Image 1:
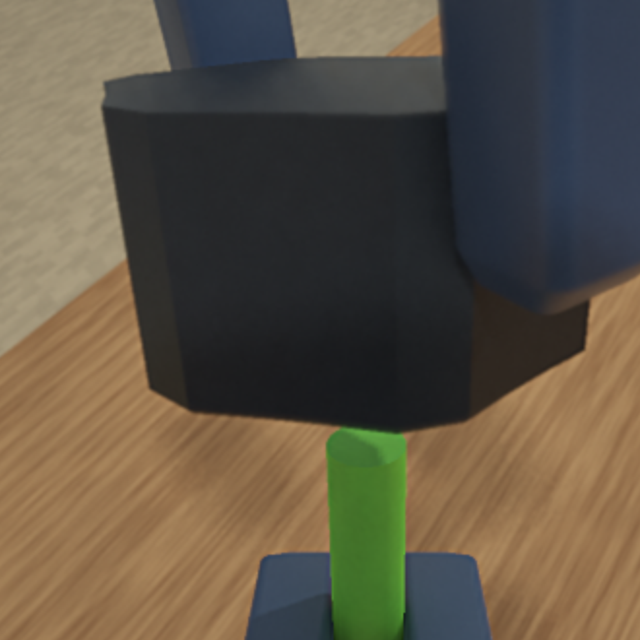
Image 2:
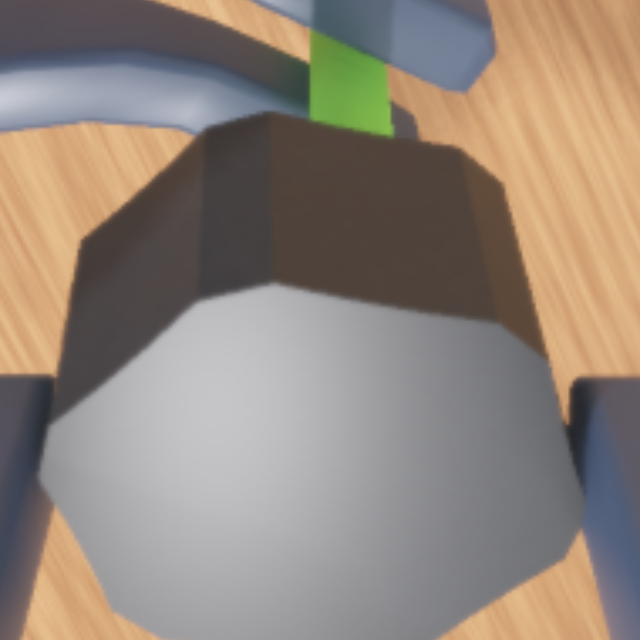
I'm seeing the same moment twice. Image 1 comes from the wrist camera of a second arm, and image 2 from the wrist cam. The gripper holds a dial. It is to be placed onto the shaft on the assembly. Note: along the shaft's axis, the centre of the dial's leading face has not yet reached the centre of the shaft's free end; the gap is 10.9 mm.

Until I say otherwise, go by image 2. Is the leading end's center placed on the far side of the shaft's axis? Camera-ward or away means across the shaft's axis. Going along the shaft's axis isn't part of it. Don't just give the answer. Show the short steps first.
Image 2: leading end at (307, 301), shaft at (354, 216)
Image 1: leading end at (357, 326), shaft at (366, 444)
Let g be the gap along the axis, d the offset away from image 2's camera, and s the offset to the right in image 2
s ≈ -3.0 mm
In image 2 it looks 4.8 mm out along the axis: 0.61 g + 0.79 d + 0.02 s = 4.8
In image 1 it looks -0.5 mm across the axis (right is positive): 0.86 d - 0.52 s = -0.5
Solving: g = 11.1 mm, d = -2.4 mm
So: No
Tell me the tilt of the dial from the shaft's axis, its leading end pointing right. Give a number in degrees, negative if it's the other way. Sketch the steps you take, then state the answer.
Leading end at (307, 301)
10 mm back along its center line: (313, 432)
If it were straight, that would be at (306, 432)
The difference has a component of 7.2 px right
At about 19.58 px/mm, that's 7.2 / 19.58 = 0.4 mm
Its tail end leans asin(0.4 / 10) = 2° that way, so its leading end points left
So: -2
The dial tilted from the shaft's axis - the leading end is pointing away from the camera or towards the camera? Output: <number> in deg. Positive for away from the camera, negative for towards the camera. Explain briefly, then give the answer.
If it were straight, the dial would be seen about 41° from end-on
It's seen about 41° from end-on
Its tail end leans 41 - 41 = 0°
So: 0
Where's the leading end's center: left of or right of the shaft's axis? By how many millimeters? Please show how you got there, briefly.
Leading end at (307, 301), shaft at (354, 216)
Gap along the axis ≈ 10.9 mm
Pushed straight on, it lands at (307, 187)
Its miss has a component of 46.9 px left
Scale that way ≈ 15.57 px/mm
Offset = 46.9 / 15.57 = 3.0 mm
So: 3.0 mm left
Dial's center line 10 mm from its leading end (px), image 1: (351, 157)
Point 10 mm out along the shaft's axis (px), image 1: (364, 315)
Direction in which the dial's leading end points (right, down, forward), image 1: [0.03, 0.89, 0.45]
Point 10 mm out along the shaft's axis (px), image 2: (359, 321)
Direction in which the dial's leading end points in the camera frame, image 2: [-0.01, -0.52, 0.85]
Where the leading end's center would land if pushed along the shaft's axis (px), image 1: (359, 475)
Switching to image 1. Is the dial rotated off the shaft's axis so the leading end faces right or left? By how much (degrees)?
1 deg right
